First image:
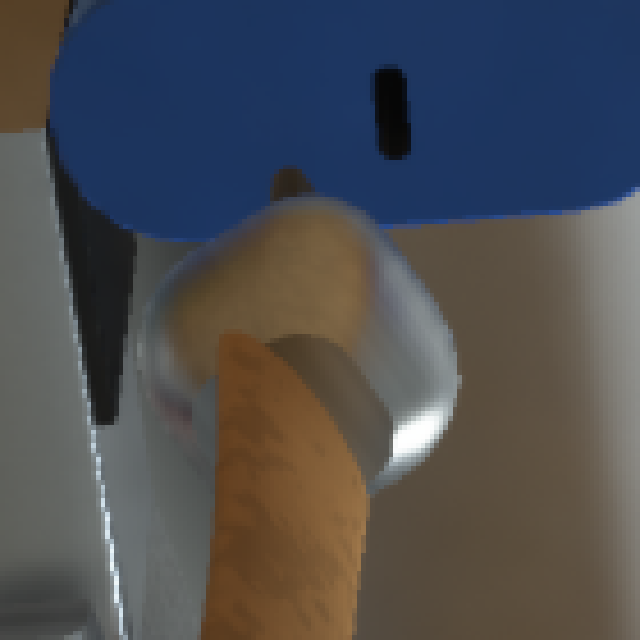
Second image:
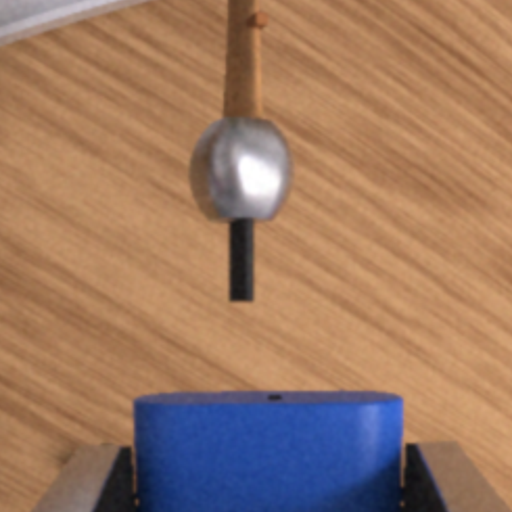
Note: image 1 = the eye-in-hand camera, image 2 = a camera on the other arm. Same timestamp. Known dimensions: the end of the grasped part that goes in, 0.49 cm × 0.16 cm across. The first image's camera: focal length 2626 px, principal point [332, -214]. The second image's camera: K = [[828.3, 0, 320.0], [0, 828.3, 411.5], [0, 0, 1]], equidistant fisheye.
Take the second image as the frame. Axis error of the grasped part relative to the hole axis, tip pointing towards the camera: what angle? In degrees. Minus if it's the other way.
0

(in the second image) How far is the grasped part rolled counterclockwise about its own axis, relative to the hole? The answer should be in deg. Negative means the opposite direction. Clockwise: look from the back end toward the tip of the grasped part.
+28
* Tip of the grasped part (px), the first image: [309, 208]
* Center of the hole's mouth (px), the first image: [392, 113]
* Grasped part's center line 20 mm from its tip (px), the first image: [295, 403]
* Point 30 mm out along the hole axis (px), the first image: [394, 375]
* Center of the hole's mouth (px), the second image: [274, 397]
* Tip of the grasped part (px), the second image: [241, 302]
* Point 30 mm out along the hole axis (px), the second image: [273, 153]
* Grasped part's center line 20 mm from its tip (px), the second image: [241, 140]
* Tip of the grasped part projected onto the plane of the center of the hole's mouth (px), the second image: [242, 397]
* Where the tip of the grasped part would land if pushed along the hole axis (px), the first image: [315, 120]

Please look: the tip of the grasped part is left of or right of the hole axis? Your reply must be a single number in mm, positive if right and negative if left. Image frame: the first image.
-3.9

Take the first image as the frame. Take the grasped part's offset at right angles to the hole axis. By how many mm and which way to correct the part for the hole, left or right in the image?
3.9 mm right
